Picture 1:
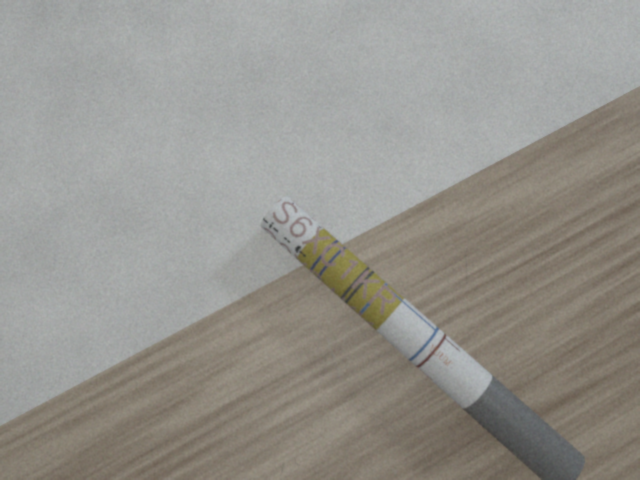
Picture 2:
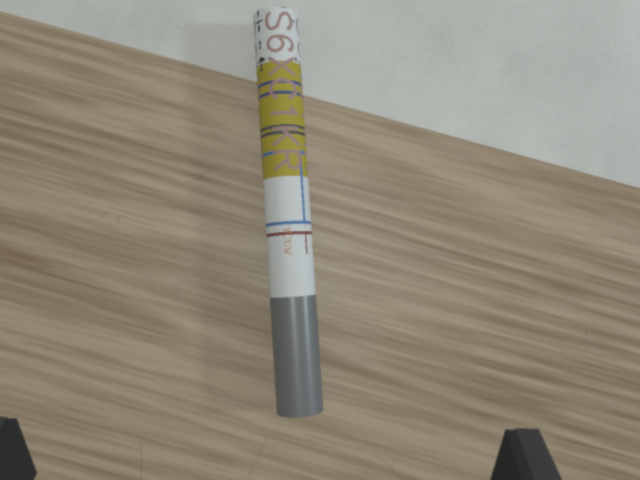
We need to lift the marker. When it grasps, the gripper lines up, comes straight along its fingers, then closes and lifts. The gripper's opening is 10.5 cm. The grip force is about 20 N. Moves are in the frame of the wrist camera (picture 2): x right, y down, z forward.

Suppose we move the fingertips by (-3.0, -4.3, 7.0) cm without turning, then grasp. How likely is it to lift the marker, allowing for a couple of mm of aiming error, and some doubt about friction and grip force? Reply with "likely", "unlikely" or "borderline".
likely

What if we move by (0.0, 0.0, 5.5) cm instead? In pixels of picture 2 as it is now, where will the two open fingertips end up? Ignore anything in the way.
(116, 383) and (443, 390)

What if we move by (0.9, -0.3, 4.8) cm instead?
(137, 378) and (476, 386)

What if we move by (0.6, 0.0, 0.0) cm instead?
(55, 445) and (523, 455)

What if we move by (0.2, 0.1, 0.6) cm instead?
(49, 438) and (495, 448)
